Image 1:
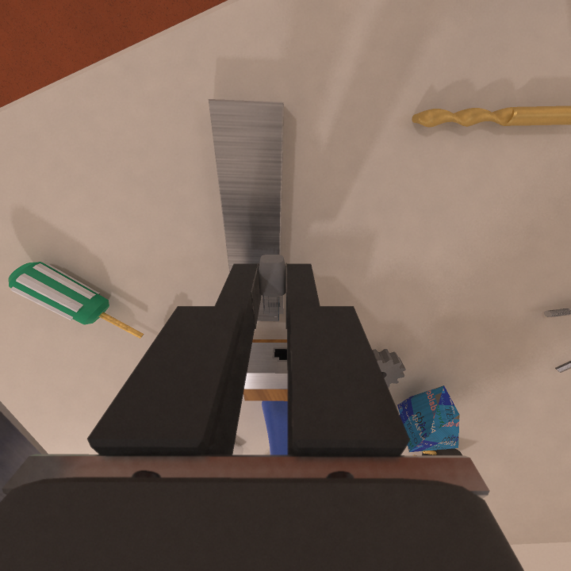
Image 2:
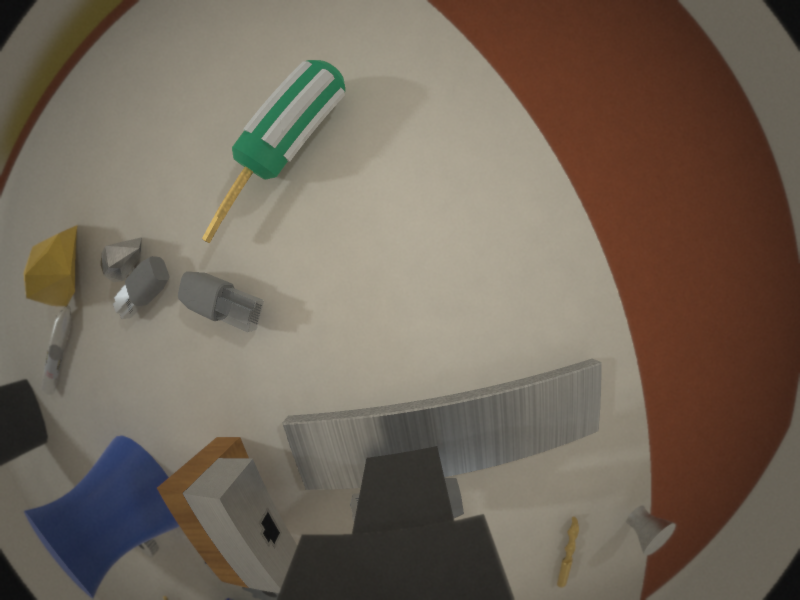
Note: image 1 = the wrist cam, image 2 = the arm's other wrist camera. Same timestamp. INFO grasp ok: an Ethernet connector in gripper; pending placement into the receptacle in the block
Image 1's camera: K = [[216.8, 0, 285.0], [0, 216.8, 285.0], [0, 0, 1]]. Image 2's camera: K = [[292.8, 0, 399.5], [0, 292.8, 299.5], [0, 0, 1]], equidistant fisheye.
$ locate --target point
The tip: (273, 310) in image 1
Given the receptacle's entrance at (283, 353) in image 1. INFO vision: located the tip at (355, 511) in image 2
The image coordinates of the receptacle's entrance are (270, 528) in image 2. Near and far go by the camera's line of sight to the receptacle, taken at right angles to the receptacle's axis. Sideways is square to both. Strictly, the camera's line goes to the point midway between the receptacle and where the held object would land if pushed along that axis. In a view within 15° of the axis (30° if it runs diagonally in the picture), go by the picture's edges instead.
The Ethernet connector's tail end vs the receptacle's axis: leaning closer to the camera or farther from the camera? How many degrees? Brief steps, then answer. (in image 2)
If it were straight, the Ethernet connector would be seen about 74° from end-on
It's seen about 74° from end-on
Its tail end leans 74 - 74 = 0°
So: 0°
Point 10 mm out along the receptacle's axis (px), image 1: (283, 342)
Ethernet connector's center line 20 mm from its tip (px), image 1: (272, 283)
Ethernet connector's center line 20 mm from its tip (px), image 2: (414, 504)
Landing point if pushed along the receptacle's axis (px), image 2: (268, 512)
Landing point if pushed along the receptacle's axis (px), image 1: (275, 349)
